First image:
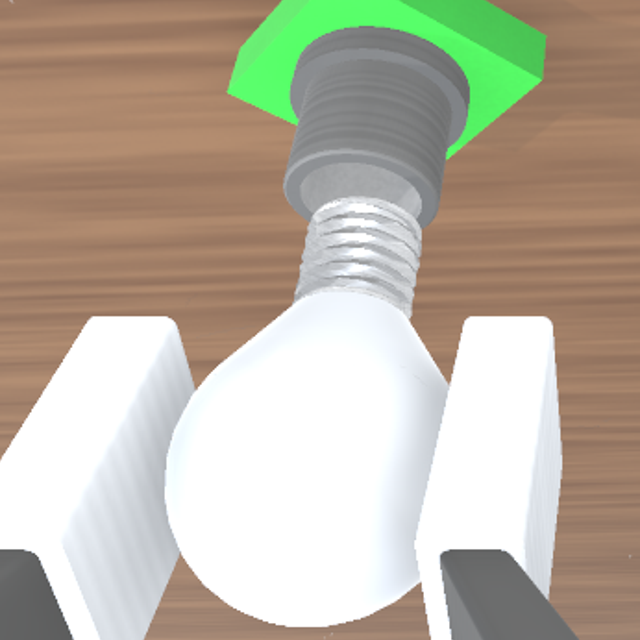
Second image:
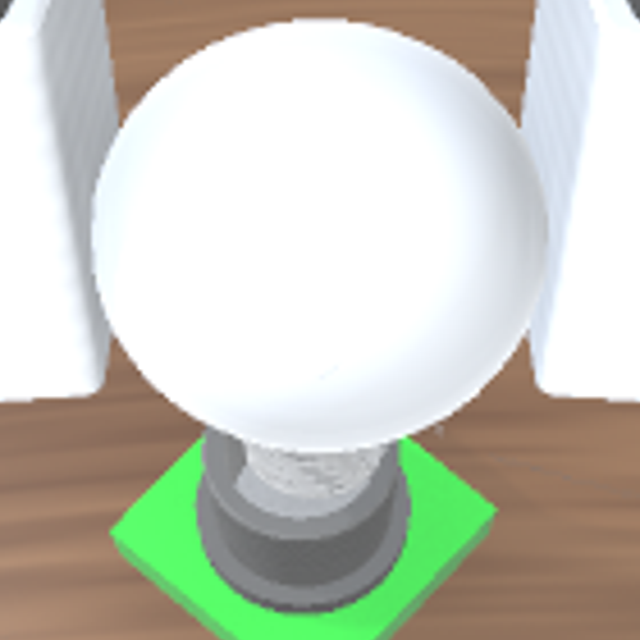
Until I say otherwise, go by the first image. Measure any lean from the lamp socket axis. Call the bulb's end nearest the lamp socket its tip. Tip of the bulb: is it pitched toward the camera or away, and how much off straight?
Away, 2°

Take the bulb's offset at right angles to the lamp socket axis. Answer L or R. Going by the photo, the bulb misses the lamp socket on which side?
R

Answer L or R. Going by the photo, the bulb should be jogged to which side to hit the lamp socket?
L
